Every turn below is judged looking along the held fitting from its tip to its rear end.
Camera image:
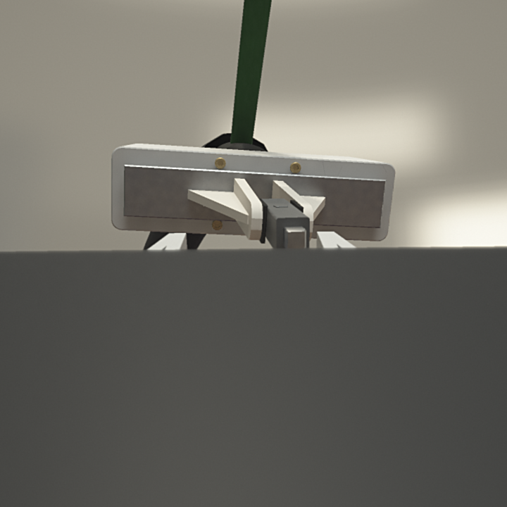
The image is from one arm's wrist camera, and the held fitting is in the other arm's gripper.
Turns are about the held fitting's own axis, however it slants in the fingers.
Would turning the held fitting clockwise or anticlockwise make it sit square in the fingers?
Clockwise
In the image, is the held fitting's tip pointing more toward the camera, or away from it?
Toward
